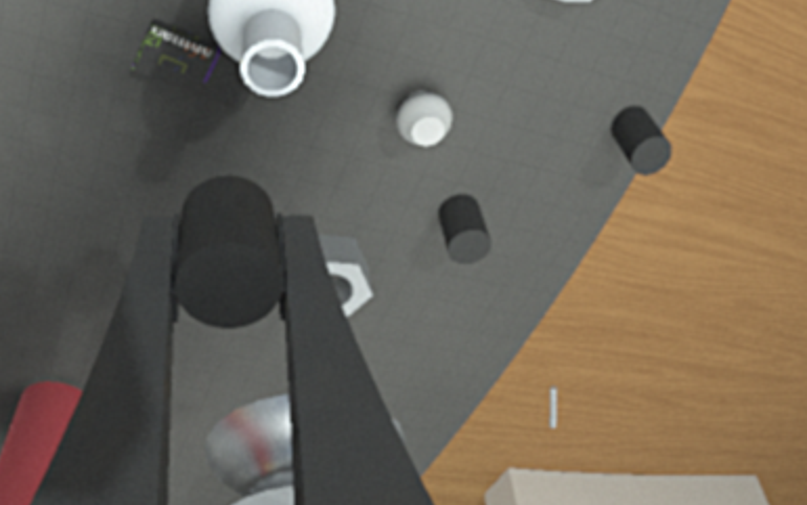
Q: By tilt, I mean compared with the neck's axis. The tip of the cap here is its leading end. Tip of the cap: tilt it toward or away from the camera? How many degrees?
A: Toward, 8°
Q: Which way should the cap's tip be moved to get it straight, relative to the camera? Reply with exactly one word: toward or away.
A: toward
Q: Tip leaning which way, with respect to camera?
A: Away from the camera.
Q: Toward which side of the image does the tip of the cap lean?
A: Left
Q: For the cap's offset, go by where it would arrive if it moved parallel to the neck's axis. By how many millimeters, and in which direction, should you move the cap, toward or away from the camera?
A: 13.4 mm toward the camera
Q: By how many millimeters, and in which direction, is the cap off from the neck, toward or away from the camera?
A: 13.4 mm away from the camera
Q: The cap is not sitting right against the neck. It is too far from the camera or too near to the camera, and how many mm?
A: Too far from the camera, by 13.4 mm.
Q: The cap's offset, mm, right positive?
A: -8.1 mm
